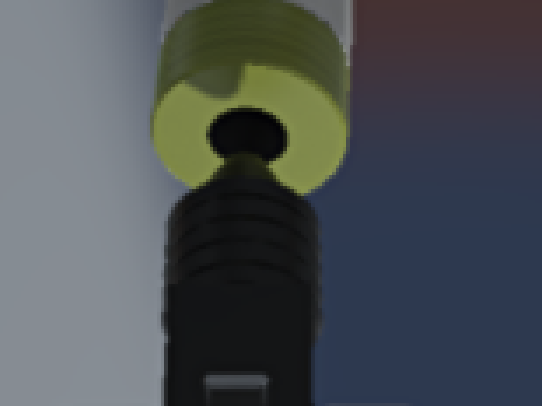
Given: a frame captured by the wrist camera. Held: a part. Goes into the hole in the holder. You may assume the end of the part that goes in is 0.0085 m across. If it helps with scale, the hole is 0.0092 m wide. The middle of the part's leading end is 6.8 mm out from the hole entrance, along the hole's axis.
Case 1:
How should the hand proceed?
Tilt the part's back end 3 deg left and 3 deg to the far side, pivoting on its tip. Shift the part 2.0 mm to the far side. Then push it straight in.
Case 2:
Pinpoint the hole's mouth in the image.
(248, 137)
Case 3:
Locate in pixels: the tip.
(244, 169)
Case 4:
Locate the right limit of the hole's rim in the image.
(289, 141)
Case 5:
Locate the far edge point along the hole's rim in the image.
(245, 166)
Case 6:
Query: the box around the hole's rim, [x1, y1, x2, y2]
[207, 107, 288, 166]
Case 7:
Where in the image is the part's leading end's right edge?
(266, 170)
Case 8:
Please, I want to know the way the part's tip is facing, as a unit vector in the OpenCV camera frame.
[0.00, -0.79, 0.61]
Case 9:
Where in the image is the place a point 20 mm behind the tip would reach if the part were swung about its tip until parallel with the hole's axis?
(231, 313)
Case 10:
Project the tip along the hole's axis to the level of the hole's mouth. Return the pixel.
(248, 124)
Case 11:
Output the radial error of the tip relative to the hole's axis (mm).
2.0
